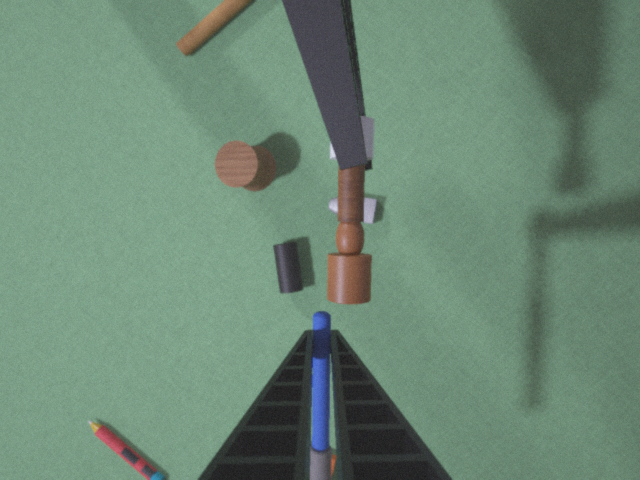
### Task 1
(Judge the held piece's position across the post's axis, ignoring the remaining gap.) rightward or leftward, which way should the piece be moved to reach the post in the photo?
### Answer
leftward

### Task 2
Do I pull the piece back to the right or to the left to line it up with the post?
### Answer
left

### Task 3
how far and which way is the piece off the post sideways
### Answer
11.5 mm right

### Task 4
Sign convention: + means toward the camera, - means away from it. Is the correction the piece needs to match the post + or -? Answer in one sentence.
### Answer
The correction is -.

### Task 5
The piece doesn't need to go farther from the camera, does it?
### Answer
Yes, it does.
